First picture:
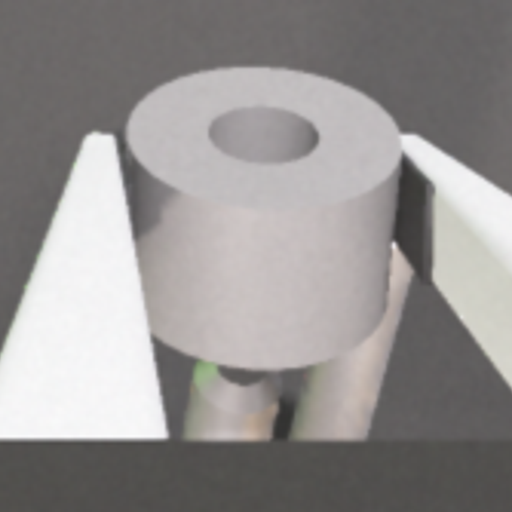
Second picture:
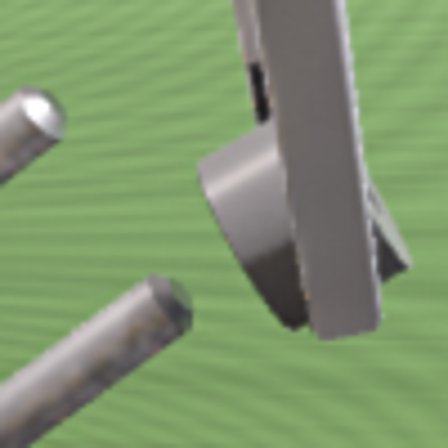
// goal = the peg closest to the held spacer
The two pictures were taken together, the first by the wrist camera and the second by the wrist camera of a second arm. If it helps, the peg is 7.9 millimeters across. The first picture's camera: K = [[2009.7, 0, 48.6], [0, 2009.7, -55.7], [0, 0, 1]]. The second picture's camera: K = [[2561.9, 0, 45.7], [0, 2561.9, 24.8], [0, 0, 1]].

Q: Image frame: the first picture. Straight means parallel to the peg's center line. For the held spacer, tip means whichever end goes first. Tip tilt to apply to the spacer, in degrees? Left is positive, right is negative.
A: +7°

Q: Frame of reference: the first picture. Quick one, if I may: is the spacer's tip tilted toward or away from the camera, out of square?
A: Toward

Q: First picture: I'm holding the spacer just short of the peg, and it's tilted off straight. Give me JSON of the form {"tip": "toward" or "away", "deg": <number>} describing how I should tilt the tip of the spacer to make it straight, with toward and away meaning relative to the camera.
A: {"tip": "away", "deg": 9}
